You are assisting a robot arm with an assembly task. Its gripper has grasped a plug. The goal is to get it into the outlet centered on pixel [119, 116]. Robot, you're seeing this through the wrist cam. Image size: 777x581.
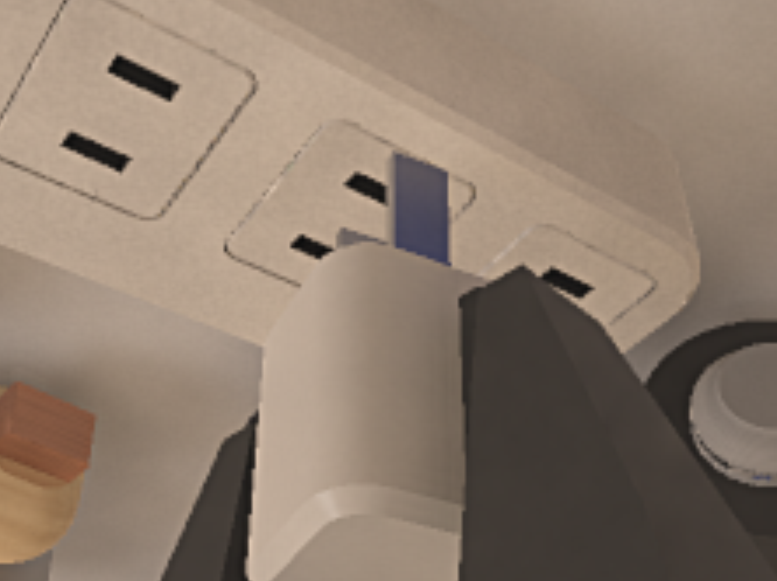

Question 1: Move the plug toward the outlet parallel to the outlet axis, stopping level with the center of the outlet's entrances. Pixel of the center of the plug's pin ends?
(387, 121)
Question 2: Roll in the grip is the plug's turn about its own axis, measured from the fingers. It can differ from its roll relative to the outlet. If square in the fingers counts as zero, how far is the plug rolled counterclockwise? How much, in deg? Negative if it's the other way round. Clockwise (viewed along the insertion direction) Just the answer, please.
19
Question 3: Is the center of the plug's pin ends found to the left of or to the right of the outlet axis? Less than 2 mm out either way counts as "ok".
Right
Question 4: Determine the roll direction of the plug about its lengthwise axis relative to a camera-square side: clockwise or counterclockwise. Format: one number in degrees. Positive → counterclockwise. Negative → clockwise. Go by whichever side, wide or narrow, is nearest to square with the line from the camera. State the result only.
-26
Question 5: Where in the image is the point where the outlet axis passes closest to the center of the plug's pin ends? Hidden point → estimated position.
(106, 196)
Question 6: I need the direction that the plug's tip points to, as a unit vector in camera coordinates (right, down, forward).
[0.00, -0.83, 0.56]
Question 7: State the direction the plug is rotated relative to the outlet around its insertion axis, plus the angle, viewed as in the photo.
counterclockwise, 8°
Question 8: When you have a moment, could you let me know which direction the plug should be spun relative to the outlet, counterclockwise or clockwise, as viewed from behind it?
Clockwise
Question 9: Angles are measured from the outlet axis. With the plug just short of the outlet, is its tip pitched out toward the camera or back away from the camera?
Out toward the camera
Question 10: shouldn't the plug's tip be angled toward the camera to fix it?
no
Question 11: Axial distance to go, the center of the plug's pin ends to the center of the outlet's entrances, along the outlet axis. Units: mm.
12.8 mm
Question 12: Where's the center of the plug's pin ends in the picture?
(390, 201)
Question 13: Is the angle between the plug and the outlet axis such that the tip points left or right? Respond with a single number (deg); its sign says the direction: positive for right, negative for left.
1
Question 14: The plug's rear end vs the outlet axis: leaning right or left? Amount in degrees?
Left, 1°
